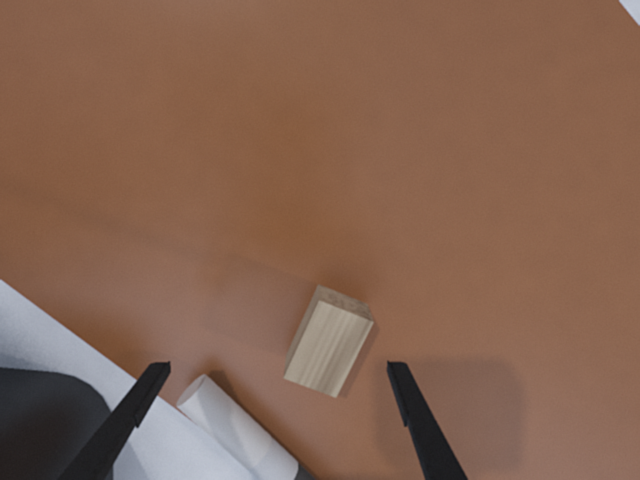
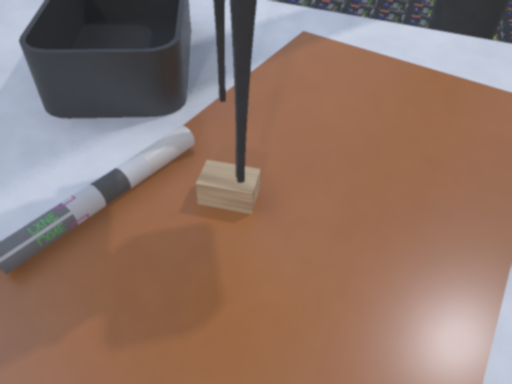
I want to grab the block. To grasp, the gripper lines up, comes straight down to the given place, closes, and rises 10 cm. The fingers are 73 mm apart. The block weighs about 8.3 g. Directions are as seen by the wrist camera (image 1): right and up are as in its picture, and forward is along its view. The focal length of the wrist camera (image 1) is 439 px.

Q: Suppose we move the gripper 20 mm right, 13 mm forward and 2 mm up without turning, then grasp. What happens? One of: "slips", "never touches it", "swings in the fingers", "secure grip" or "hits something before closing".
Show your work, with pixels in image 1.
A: Open fingertips: (236, 350) and (434, 350)
Their height above the table: 23 mm
Way in: clear.
Between the pads: nothing. They close 5 mm short of it.
Answer: never touches it
